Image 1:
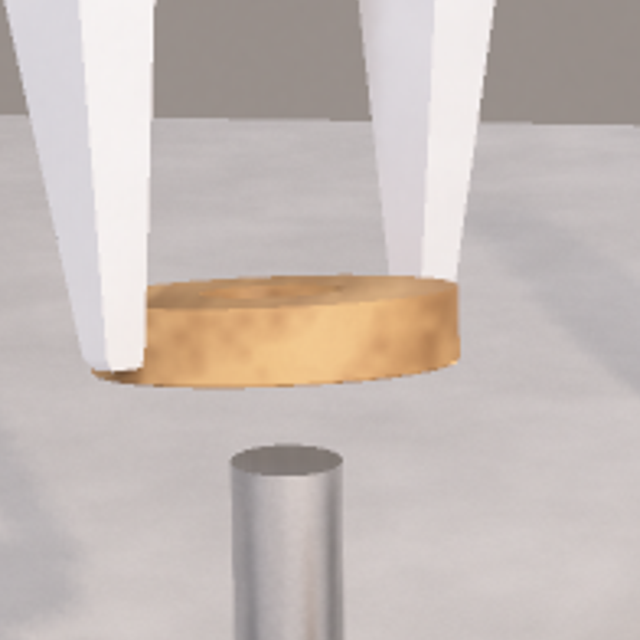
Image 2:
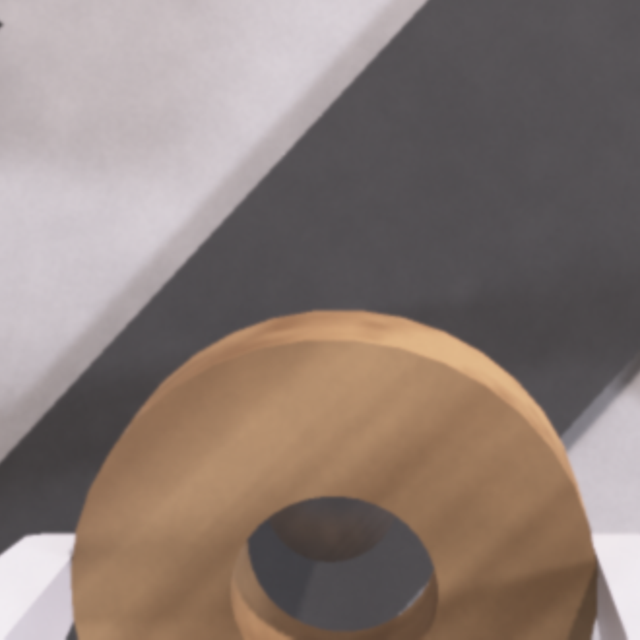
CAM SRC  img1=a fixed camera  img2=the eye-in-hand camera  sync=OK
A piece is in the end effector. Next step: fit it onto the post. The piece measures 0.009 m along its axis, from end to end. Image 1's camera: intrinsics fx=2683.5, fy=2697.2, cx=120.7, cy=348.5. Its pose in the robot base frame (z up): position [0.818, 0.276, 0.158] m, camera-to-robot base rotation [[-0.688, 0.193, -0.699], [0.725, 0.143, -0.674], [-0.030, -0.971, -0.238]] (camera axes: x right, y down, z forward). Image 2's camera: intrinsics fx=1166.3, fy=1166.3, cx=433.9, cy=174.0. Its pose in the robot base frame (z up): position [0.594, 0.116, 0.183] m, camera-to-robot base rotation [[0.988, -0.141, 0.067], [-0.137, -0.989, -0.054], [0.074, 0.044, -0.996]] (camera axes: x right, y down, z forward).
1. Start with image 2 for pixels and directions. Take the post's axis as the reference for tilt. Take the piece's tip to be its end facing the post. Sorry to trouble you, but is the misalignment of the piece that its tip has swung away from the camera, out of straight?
No
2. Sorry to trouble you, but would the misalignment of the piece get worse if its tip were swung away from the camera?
No
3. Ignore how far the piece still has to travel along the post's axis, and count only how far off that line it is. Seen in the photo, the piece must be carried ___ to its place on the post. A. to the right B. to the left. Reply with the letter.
B
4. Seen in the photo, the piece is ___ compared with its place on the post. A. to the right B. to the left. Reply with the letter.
A
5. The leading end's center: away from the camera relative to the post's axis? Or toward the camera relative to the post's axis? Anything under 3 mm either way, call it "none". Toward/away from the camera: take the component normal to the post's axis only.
none
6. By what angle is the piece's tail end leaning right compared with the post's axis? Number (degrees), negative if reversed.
-4
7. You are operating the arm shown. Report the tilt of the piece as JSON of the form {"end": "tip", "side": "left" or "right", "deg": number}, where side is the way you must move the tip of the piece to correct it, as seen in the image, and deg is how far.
{"end": "tip", "side": "left", "deg": 4}
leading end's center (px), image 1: (274, 365)
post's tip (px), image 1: (286, 460)
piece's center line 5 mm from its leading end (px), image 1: (273, 322)
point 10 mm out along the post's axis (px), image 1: (285, 377)
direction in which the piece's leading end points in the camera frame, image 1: [0.04, 0.99, 0.10]
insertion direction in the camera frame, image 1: [0.03, 0.97, 0.24]
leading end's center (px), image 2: (342, 543)
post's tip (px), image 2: (332, 496)
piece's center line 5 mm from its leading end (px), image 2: (338, 571)
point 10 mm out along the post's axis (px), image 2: (330, 532)
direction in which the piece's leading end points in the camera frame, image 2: [0.00, -0.16, 0.99]
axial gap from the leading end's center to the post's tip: 11.5 mm
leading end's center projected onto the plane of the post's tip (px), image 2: (343, 501)
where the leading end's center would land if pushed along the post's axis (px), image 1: (276, 461)
